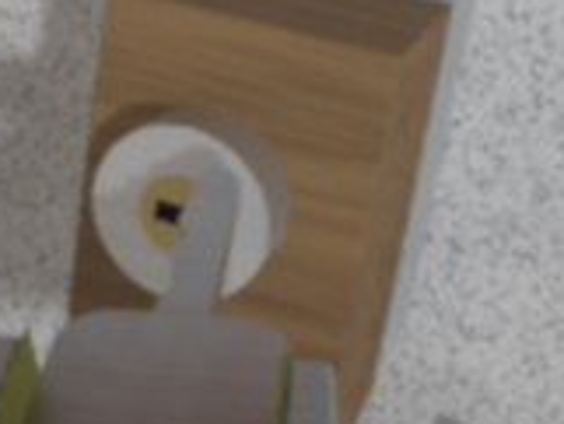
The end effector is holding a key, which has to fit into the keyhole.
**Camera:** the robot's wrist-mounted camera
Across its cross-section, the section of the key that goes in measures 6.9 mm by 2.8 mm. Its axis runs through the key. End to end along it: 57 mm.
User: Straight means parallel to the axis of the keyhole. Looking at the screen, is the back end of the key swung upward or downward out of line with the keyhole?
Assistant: downward
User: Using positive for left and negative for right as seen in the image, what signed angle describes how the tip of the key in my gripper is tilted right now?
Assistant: 10°
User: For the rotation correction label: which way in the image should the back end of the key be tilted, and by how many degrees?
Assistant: Left, 10°
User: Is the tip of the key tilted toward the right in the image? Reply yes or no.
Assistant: no
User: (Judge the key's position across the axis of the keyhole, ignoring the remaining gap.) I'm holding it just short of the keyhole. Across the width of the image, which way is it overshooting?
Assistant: To the right.
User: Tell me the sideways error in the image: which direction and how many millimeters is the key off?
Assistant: Right, 9.4 mm
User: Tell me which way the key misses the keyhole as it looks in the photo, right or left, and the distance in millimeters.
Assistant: Right, 9.4 millimeters
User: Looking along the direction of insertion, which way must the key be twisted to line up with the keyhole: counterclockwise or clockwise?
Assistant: clockwise
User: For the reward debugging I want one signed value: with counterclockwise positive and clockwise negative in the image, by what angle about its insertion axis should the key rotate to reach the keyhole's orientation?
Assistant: -8°
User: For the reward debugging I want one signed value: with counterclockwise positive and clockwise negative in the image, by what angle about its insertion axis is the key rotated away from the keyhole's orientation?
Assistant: 8°
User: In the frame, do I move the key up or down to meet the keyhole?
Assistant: down
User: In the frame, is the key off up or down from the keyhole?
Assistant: up
